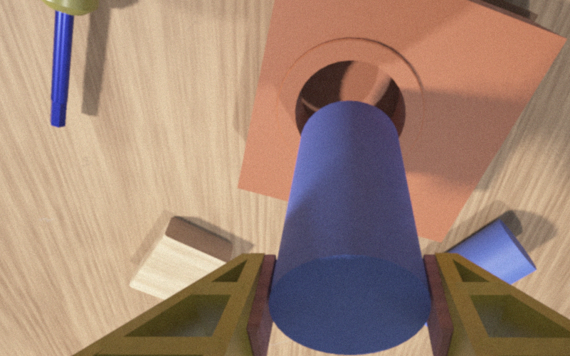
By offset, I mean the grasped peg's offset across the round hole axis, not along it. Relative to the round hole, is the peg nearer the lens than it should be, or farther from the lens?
Farther
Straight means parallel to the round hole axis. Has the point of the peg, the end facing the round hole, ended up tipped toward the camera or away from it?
Toward the camera
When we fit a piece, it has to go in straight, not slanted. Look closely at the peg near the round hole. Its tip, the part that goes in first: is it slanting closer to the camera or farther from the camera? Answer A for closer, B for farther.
A
